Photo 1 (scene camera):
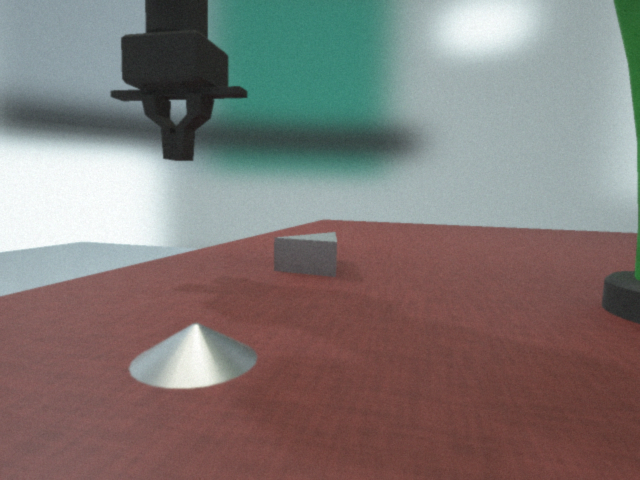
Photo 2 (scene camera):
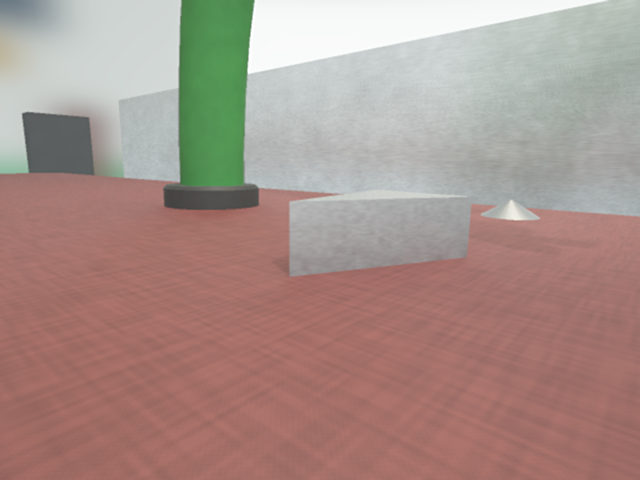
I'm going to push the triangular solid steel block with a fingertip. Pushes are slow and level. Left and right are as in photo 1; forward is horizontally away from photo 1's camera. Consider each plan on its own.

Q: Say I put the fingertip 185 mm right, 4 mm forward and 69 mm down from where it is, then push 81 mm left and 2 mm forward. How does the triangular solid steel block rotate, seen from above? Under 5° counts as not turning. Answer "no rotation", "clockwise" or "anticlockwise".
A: anticlockwise

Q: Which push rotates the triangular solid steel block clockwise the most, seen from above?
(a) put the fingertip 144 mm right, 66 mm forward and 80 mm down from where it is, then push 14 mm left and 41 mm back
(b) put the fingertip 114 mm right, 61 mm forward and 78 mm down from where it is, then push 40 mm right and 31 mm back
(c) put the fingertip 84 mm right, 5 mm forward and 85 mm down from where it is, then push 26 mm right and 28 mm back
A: (b)

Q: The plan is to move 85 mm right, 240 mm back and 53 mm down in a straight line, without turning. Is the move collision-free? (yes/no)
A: yes

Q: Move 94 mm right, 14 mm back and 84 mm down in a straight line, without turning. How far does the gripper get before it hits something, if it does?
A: About 106 mm

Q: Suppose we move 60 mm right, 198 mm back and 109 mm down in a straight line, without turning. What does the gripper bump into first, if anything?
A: The table
